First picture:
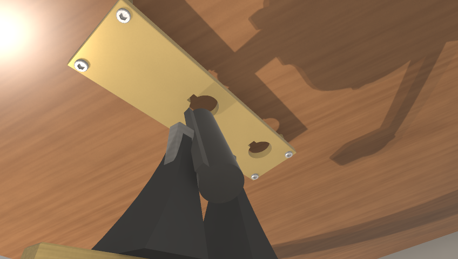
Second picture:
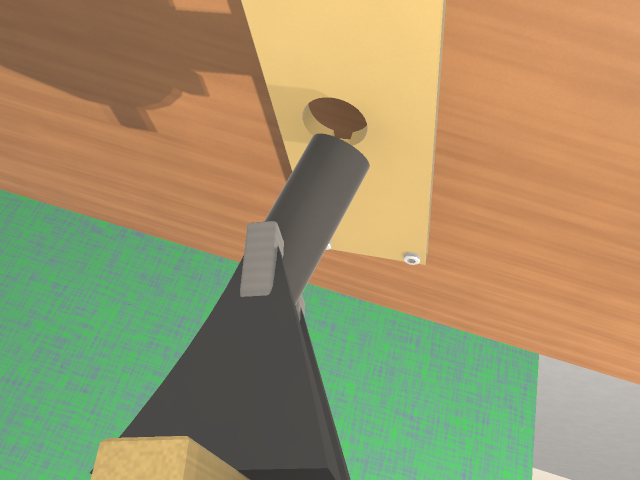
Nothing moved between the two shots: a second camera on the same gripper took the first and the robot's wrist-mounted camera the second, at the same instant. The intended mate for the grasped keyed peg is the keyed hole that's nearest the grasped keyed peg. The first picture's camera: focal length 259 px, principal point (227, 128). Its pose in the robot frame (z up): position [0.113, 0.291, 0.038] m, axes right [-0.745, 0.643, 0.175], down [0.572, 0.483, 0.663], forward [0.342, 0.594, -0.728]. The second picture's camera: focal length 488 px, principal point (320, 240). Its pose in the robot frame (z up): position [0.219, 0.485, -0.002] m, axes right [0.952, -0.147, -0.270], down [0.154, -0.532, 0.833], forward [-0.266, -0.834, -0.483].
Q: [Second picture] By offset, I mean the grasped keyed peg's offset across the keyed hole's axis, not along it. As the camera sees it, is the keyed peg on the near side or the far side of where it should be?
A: the near side
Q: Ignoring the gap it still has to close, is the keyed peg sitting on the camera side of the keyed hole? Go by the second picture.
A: Yes
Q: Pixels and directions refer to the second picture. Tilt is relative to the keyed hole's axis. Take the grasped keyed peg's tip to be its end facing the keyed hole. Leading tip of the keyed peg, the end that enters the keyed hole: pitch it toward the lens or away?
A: Away
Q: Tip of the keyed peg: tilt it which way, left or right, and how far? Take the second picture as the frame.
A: 10° to the left
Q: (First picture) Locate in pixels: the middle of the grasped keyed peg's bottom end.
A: (200, 121)
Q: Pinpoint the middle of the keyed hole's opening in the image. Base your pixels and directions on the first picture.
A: (204, 107)
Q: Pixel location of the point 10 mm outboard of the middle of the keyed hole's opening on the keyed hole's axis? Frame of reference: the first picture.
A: (205, 116)
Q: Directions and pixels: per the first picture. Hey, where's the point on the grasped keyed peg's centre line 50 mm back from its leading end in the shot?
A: (212, 156)
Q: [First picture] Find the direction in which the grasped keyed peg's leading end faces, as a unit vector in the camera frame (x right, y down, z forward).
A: [-0.21, -0.35, 0.91]
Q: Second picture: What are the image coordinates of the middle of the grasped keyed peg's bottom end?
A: (340, 153)
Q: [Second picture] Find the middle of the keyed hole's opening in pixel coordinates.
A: (334, 123)
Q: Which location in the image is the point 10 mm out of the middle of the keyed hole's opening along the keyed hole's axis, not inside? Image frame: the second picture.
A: (325, 148)
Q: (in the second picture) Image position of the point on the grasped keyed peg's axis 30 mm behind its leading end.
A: (291, 242)
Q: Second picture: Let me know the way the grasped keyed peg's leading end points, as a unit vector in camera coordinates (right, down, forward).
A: [0.47, -0.86, 0.18]
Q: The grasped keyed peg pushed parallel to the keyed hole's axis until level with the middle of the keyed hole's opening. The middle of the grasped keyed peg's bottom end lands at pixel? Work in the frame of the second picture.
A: (349, 125)
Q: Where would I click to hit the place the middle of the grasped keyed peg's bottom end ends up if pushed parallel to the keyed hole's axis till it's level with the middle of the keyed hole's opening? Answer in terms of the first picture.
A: (198, 111)
